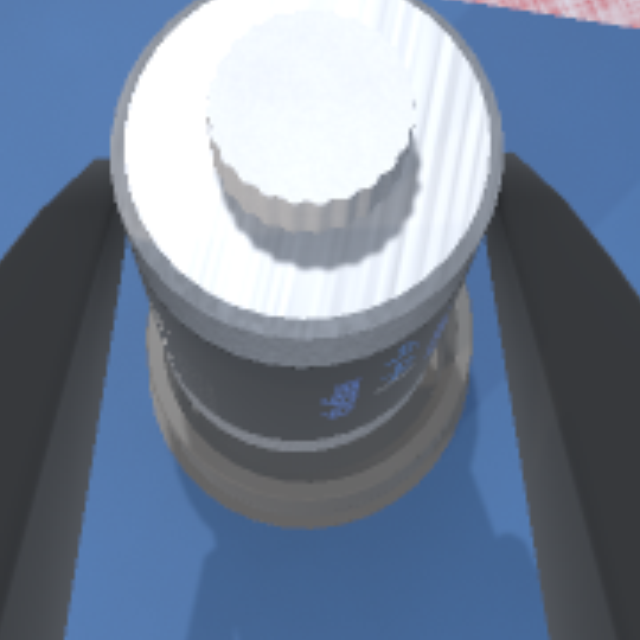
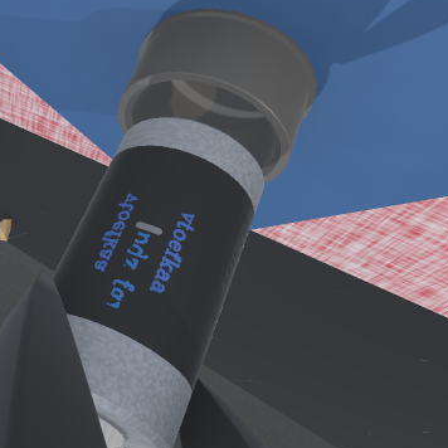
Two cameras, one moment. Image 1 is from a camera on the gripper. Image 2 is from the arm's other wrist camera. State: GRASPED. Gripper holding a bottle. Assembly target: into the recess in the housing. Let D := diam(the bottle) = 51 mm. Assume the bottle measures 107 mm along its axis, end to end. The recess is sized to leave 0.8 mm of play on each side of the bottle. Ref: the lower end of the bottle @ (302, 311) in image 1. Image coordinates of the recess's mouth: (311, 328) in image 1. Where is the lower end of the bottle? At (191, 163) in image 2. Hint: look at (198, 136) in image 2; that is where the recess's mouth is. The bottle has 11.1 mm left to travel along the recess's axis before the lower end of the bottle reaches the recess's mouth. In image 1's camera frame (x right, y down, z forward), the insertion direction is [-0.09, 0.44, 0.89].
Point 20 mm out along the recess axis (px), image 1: (311, 303)
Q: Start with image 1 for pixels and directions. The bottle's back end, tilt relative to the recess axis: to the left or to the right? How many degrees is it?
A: Right, 0.9 degrees
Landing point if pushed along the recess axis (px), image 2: (201, 139)
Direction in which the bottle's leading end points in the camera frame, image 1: [-0.11, 0.44, 0.89]
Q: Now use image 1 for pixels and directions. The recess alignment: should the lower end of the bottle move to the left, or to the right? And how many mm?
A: Right, 2 mm
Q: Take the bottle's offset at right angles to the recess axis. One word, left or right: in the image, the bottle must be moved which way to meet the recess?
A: right
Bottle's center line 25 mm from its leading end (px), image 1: (303, 276)
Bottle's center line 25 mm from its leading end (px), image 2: (167, 219)
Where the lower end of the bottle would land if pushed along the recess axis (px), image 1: (302, 324)
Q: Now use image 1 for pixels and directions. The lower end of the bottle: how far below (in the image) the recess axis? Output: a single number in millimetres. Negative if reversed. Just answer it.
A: -1
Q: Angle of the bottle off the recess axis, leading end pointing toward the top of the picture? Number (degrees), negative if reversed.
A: -0.1
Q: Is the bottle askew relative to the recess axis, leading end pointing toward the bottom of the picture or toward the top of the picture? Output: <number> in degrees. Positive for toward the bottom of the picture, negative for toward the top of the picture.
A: 0.1
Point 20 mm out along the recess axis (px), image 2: (180, 179)
